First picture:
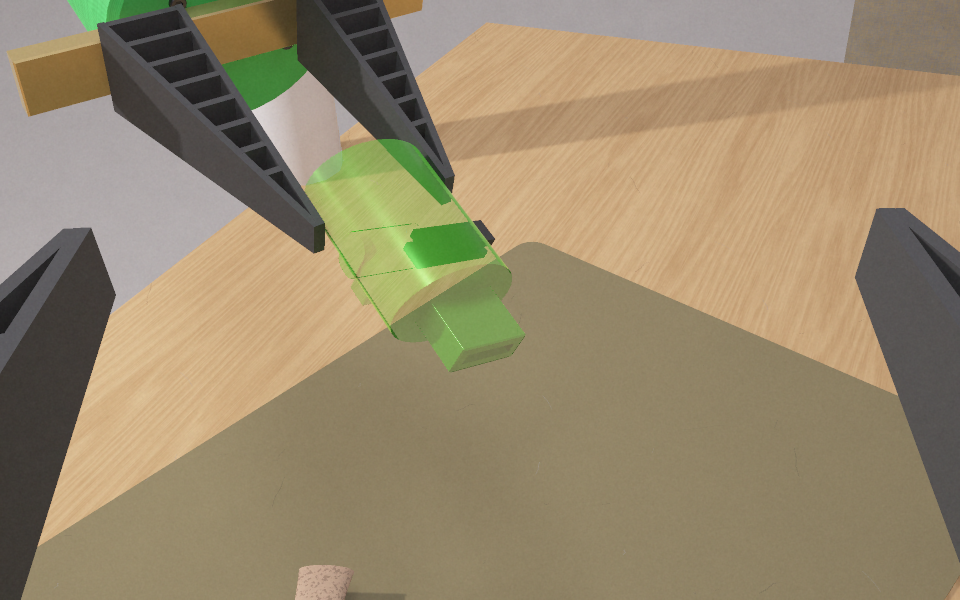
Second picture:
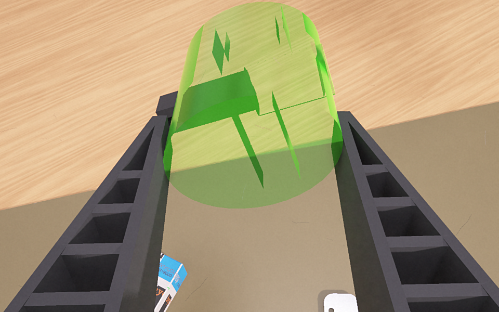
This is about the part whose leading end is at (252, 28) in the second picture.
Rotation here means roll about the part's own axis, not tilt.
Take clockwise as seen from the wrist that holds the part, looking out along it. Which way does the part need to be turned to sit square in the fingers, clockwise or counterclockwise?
clockwise

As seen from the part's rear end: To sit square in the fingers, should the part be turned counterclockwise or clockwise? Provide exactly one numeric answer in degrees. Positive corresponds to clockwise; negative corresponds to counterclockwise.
18

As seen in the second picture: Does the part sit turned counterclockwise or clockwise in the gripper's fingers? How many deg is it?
18° counterclockwise

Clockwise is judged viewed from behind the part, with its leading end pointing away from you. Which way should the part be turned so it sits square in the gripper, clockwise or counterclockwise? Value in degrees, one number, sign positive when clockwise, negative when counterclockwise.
18
